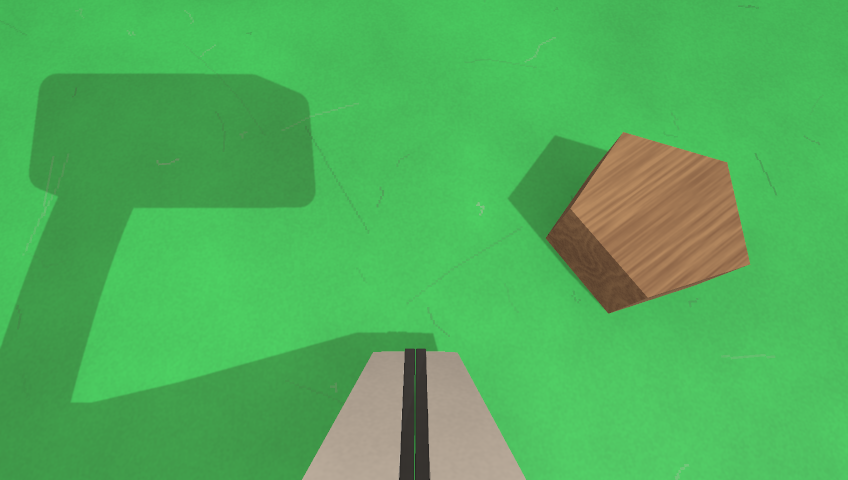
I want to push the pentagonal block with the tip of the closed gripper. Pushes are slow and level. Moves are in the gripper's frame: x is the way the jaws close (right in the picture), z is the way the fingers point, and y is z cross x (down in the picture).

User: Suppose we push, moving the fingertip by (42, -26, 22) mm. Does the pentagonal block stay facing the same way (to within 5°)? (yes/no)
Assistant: no
